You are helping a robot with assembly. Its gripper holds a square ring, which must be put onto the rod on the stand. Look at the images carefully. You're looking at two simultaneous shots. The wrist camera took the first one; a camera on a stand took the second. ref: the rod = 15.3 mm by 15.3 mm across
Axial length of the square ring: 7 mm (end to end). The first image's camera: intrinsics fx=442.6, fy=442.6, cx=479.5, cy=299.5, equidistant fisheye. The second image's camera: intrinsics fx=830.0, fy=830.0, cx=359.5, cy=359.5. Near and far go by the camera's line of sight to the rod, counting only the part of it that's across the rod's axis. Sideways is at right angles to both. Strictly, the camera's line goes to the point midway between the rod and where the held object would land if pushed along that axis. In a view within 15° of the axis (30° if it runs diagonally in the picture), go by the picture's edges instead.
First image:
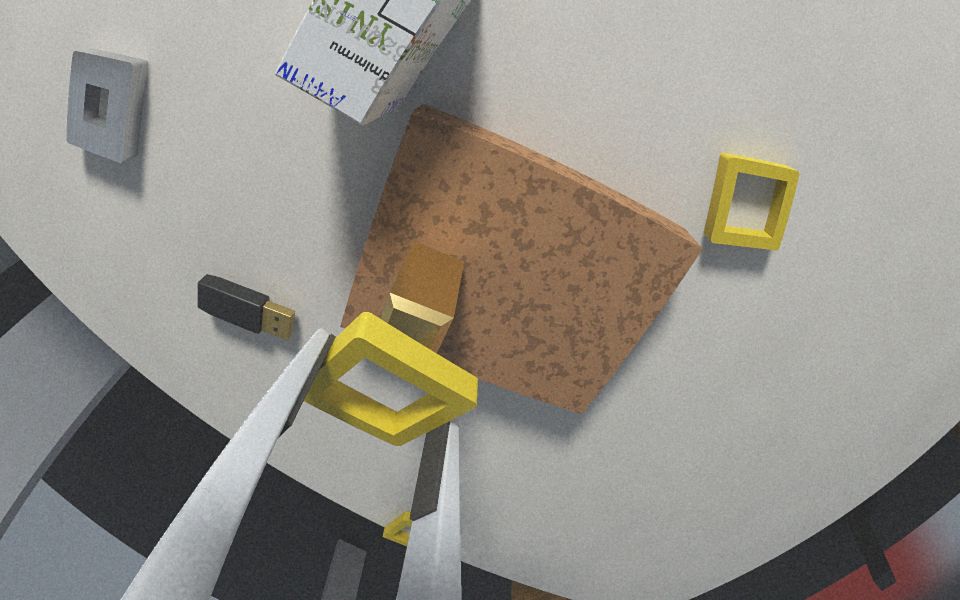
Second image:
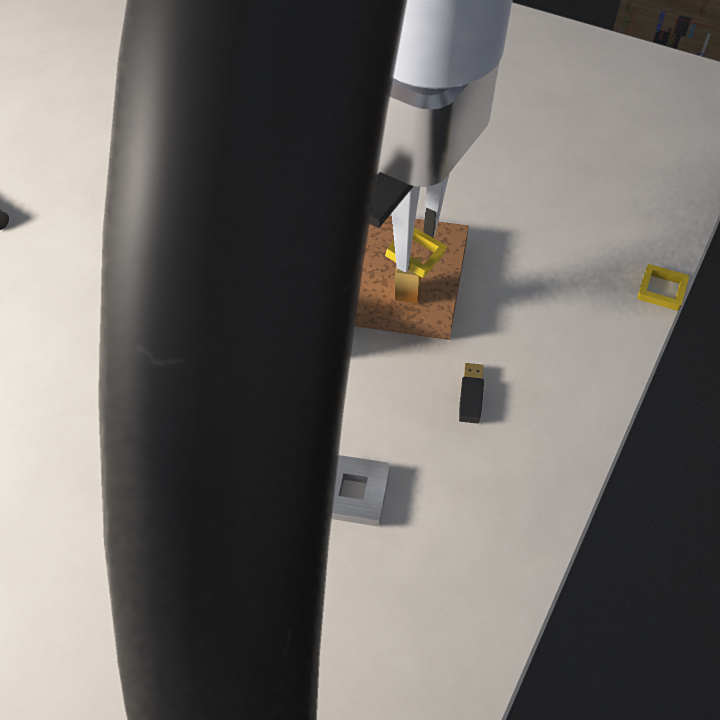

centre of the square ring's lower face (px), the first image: (385, 376)
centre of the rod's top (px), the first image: (409, 335)
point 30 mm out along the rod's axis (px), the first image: (379, 433)
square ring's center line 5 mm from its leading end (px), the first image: (381, 395)
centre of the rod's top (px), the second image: (408, 262)
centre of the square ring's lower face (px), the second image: (415, 254)
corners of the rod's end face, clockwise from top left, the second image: (401, 255), (419, 257), (416, 270), (398, 268)
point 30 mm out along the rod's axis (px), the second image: (409, 230)
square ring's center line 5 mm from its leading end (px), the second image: (416, 249)
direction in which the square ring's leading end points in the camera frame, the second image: [-0.19, 0.59, 0.78]
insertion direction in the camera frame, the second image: [0.03, 0.56, 0.83]
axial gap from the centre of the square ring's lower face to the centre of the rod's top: 11.1 mm
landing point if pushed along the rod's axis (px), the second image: (414, 266)
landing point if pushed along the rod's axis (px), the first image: (396, 345)
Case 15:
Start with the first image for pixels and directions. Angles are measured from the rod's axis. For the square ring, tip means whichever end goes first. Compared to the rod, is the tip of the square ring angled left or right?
Left.
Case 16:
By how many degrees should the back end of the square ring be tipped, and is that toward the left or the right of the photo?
5°, toward the left.
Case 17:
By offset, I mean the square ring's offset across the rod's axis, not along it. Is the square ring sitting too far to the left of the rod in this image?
Yes
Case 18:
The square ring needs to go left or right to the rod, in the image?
Right
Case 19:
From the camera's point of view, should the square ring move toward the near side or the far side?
Toward the near side.
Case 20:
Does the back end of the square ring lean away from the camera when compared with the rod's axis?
yes
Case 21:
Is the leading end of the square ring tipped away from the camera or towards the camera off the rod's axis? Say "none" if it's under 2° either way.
towards
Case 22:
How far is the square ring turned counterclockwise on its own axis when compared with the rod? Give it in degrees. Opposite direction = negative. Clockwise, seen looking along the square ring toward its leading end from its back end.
-21
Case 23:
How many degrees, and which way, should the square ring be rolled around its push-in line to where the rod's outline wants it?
21° counterclockwise.
